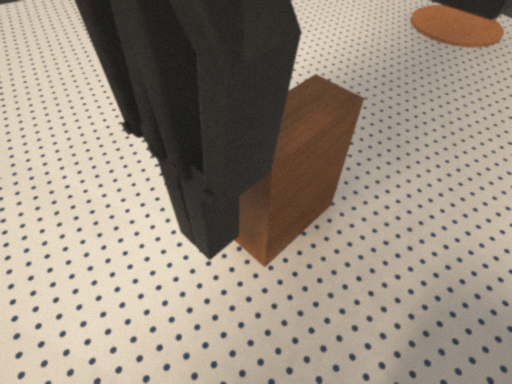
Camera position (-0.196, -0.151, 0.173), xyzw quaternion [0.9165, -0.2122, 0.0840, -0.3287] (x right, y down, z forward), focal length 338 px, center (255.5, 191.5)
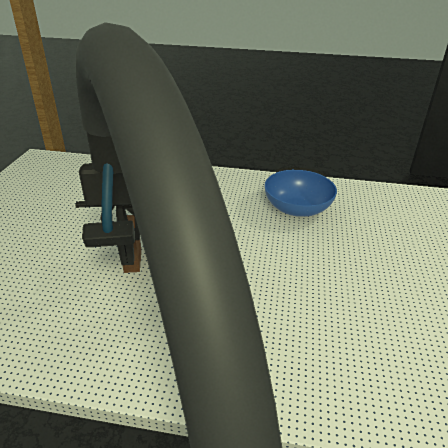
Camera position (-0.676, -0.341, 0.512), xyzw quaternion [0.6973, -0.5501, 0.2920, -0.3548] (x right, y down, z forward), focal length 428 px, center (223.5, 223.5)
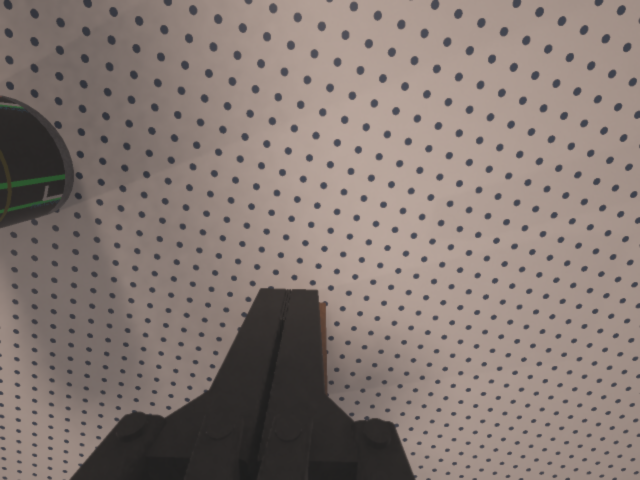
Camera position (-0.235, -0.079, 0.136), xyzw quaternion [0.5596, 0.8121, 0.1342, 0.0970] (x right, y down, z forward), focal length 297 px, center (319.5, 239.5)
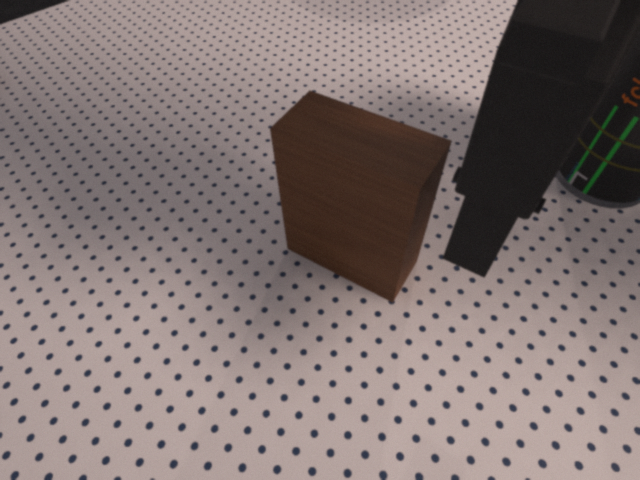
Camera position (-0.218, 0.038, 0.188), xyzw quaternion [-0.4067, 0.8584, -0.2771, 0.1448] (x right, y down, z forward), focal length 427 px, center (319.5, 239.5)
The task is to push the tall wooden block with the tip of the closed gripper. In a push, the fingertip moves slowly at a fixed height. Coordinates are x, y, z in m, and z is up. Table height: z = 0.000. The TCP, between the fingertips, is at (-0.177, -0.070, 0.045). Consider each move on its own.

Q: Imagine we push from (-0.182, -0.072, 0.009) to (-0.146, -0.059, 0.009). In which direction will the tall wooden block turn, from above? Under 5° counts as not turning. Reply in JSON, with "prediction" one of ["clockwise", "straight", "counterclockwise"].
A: {"prediction": "straight"}

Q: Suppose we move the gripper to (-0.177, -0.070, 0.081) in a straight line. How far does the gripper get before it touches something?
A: All the way

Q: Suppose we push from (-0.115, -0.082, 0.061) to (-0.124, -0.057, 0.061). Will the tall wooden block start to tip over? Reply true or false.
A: true

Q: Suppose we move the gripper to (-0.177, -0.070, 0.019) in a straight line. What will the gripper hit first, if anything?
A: Nothing

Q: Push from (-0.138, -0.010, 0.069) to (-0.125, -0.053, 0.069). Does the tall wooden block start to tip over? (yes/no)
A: yes

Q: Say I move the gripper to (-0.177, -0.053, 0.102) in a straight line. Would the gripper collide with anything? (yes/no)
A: no

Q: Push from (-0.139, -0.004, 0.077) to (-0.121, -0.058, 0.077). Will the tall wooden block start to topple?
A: Yes.
